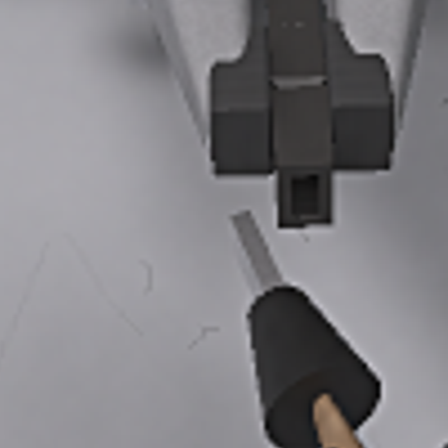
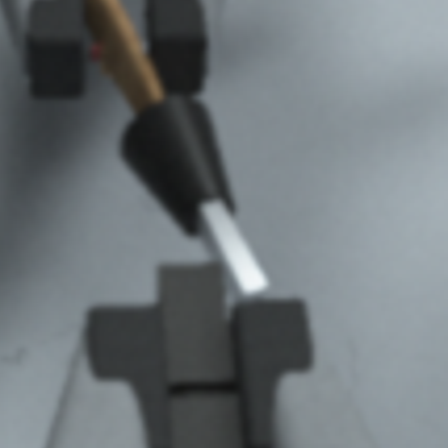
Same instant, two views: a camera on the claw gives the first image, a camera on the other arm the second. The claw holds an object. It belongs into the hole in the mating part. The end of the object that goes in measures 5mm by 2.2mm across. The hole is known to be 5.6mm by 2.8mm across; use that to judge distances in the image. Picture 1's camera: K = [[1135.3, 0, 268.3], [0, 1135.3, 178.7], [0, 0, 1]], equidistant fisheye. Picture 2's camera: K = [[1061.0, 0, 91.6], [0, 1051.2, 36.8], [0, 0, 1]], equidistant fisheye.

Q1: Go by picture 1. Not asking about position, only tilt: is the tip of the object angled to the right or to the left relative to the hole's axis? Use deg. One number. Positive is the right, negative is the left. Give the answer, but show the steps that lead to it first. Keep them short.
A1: Tip at (240, 229)
20 mm back along its center line: (307, 375)
If it were straight, that would be at (242, 385)
The difference has a component of 65.2 px to the right
At about 10.95 px/mm, that's 65.2 / 10.95 = 6.0 mm
Its back end leans asin(6.0 / 20) = 17° that way, so its tip points to the left
Answer: -17
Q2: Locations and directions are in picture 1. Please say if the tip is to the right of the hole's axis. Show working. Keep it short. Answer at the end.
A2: Tip at (240, 229), hole at (305, 197)
Gap along the axis ≈ 0.5 mm
Pushed straight in, it lands at (240, 226)
Its miss has a component of 66.0 px to the left
Scale that way ≈ 9.79 px/mm
Offset = 66.0 / 9.79 = 6.7 mm
Answer: no
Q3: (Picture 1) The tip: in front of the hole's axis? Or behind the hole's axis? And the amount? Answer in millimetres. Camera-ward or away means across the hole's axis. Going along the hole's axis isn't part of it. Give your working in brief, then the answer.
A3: Picture 1: tip at (240, 229), hole at (305, 197)
Picture 2: tip at (253, 303), hole at (187, 289)
Let g be the gap along the axis, d the offset away from picture 1's camera, and s the offset to the right in picture 1
s ≈ -6.7 mm
In picture 1 it looks 2.8 mm out along the axis: 0.69 g + 0.72 d + 0.03 s = 2.8
In picture 2 it looks -2.1 mm out along the axis: 0.83 g - 0.55 d + 0.06 s = -2.1
Solving: g = 0.4 mm, d = 3.7 mm
Answer: 3.7 mm behind
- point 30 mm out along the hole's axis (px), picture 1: (322, 446)
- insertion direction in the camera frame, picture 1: [-0.03, -0.68, 0.73]
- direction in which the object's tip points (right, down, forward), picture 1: [-0.32, -0.64, 0.69]
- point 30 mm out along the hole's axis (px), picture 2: (167, 71)
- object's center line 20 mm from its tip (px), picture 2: (179, 161)
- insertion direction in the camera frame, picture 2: [0.02, 0.67, -0.74]
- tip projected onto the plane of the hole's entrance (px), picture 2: (254, 307)
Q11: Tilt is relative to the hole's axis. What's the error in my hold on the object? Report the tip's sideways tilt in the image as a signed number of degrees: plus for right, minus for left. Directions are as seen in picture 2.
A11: 17°
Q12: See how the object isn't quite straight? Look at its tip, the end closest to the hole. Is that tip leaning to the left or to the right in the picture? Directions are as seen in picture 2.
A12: Right
